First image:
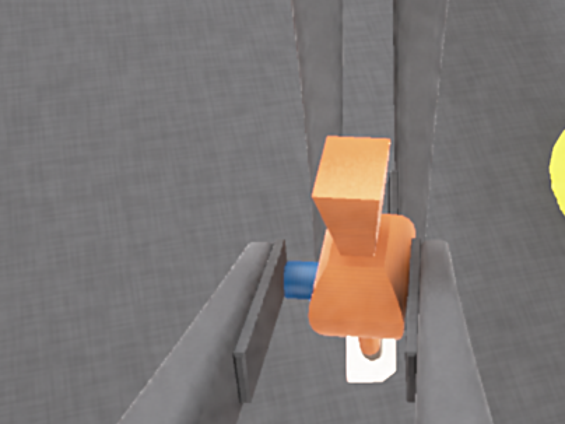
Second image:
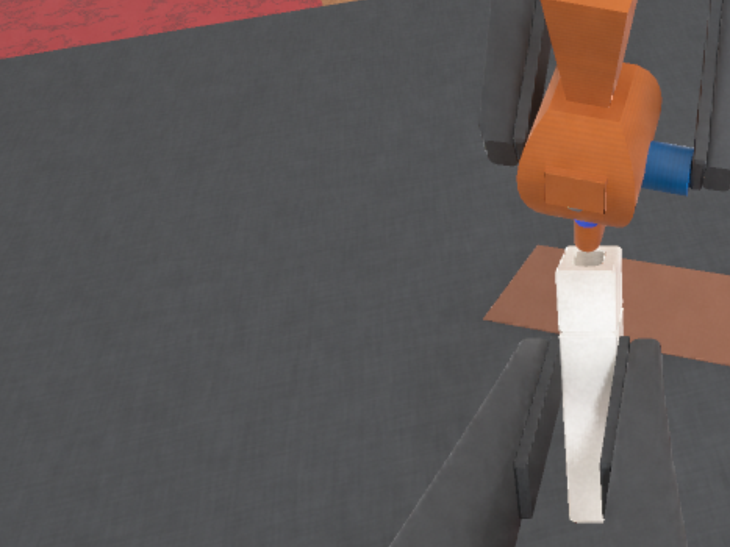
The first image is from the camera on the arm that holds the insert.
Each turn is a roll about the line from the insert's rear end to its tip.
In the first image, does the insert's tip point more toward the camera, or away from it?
away
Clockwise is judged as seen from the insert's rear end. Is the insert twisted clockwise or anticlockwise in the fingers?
clockwise
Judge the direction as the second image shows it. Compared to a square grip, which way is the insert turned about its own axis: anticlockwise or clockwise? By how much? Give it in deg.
clockwise, 5°
